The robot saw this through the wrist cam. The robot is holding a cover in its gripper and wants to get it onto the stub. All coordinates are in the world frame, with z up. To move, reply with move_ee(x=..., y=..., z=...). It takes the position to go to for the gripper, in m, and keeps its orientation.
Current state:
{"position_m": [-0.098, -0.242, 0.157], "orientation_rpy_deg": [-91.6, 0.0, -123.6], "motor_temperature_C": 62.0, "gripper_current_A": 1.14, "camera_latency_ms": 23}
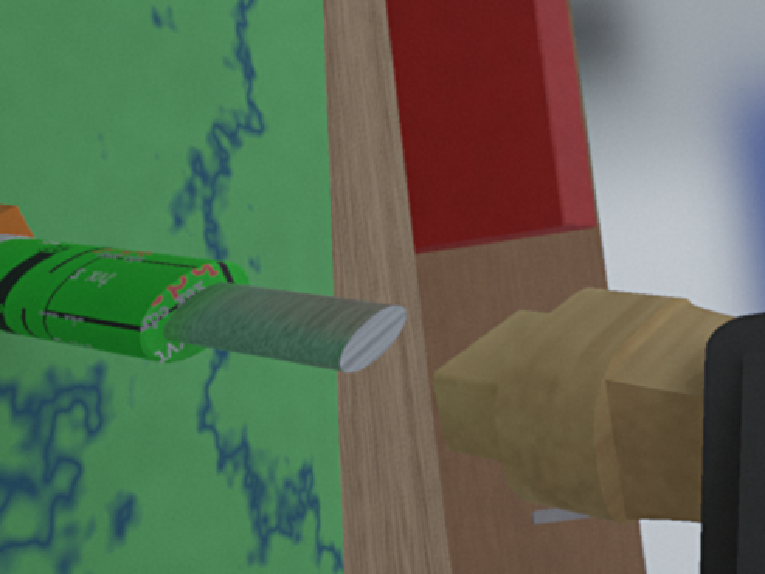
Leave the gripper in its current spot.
move_ee(x=-0.098, y=-0.242, z=0.157)
